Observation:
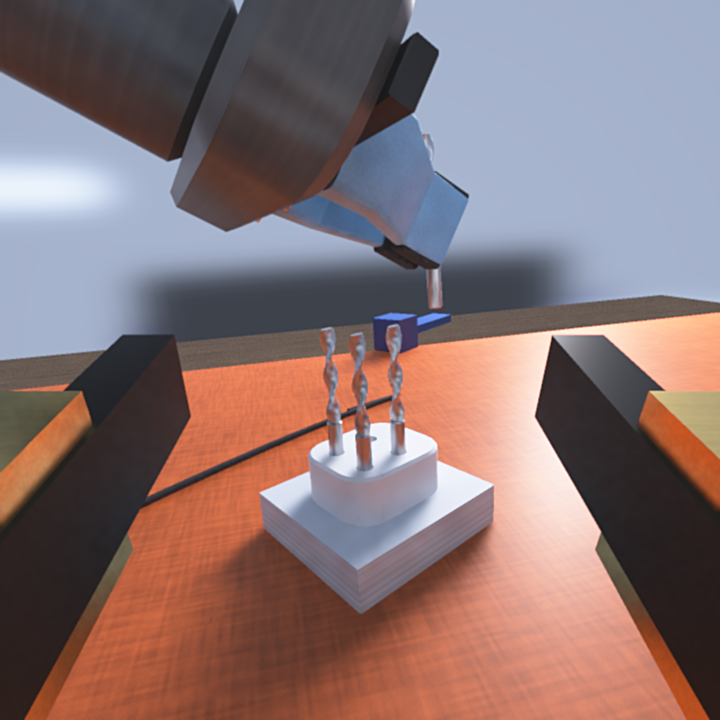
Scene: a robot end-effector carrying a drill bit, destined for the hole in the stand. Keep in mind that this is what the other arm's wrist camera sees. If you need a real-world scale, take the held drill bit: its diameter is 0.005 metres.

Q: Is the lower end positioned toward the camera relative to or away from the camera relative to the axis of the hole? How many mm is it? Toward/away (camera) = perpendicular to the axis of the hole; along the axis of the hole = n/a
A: 14.2 mm away
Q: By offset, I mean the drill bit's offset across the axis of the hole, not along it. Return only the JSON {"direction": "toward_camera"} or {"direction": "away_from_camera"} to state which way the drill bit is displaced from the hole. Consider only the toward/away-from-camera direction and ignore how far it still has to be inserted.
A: {"direction": "away_from_camera"}
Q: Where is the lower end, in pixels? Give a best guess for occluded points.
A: (435, 307)
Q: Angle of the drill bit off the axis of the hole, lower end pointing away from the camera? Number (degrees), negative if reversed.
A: 0
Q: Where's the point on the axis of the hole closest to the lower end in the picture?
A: (362, 317)
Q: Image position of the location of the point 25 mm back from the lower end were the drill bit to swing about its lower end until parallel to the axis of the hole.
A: (434, 235)
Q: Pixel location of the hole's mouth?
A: (369, 439)
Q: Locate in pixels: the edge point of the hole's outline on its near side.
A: (369, 442)
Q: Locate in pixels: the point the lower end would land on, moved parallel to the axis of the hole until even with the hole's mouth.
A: (437, 421)
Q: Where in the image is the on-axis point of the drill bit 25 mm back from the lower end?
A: (431, 235)
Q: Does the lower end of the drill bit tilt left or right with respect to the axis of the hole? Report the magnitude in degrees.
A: 2° right
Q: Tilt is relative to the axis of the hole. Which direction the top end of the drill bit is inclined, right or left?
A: It is inclined to the left.
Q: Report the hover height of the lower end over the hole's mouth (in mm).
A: 44.0
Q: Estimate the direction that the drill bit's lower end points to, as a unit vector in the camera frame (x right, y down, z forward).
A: [0.10, 0.96, 0.26]
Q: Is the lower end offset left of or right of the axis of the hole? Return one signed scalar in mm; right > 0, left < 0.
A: 25.3
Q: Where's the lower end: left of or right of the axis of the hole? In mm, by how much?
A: 25.3 mm right
